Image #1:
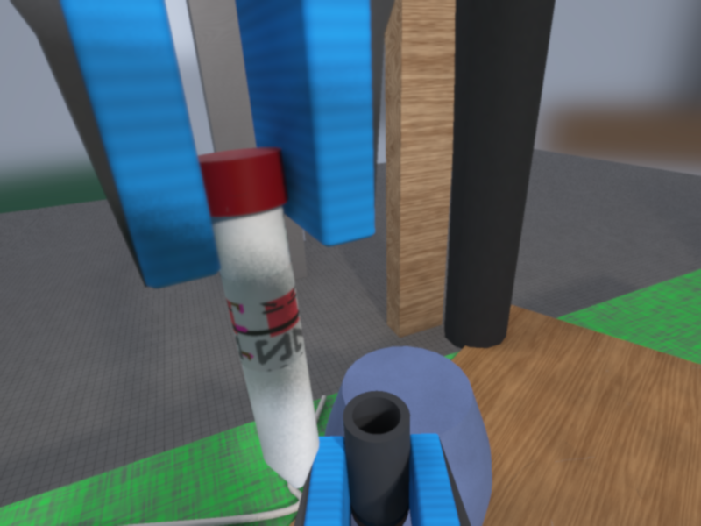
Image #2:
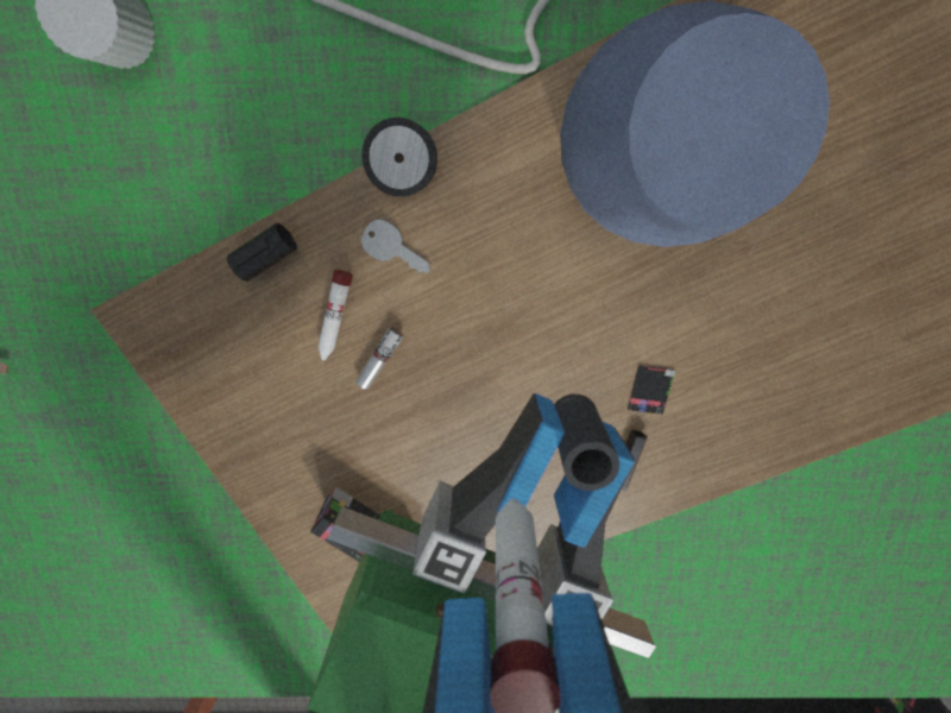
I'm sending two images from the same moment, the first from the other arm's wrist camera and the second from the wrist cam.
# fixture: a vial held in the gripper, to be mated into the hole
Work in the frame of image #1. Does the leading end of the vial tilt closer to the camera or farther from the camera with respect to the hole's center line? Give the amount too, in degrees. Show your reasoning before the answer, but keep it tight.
Leading end at (298, 482)
50 mm back along its center line: (247, 221)
If it were straight, that would be at (256, 225)
The difference has a component of 5.5 px farther from the camera
At about 2.63 px/mm, that's 5.5 / 2.63 = 2.1 mm
Its back end leans asin(2.1 / 50) = 2° that way, so its leading end points closer to the camera
Answer: closer, 2°
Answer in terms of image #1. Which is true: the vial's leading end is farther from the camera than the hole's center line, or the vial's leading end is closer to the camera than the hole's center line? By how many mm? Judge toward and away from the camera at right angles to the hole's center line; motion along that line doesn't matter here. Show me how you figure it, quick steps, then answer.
Image #1: leading end at (298, 482), hole at (376, 414)
Image #2: leading end at (513, 502), hole at (591, 466)
Let g be the gap along the axis, d the offset away from image #1's camera, and s the offset to the right in image #1
s ≈ -17.0 mm
In image #1 it looks -11.4 mm out along the axis: 0.69 g + 0.71 d + 0.09 s = -11.4
In image #2 it looks 3.0 mm out along the axis: 0.55 g - 0.66 d + 0.51 s = 3.0
Solving: g = 2.1 mm, d = -15.9 mm
Answer: closer, 15.9 mm
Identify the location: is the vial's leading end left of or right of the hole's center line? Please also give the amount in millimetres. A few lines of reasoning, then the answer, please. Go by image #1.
Leading end at (298, 482), hole at (376, 414)
Gap along the axis ≈ 2.1 mm
Pushed straight in, it lands at (299, 489)
Its miss has a component of 82.8 px left
Scale that way ≈ 4.87 px/mm
Offset = 82.8 / 4.87 = 17.0 mm
Answer: left, 17.0 mm
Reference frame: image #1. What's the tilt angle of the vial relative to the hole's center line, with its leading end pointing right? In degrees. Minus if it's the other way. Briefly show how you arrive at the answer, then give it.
Leading end at (298, 482)
50 mm back along its center line: (247, 221)
If it were straight, that would be at (256, 225)
The difference has a component of 10.7 px left
At about 7.62 px/mm, that's 10.7 / 7.62 = 1.4 mm
Its back end leans asin(1.4 / 50) = 2° that way, so its leading end points right
Answer: 2
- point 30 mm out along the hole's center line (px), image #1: (372, 299)
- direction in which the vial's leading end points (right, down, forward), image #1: [0.09, 0.92, 0.38]
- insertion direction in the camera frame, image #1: [0.05, 0.91, 0.42]
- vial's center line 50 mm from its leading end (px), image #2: (522, 654)
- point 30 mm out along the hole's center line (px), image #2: (617, 541)
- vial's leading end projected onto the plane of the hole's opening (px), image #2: (513, 497)
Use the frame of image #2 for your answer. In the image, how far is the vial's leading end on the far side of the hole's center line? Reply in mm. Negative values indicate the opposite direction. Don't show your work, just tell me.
5.3
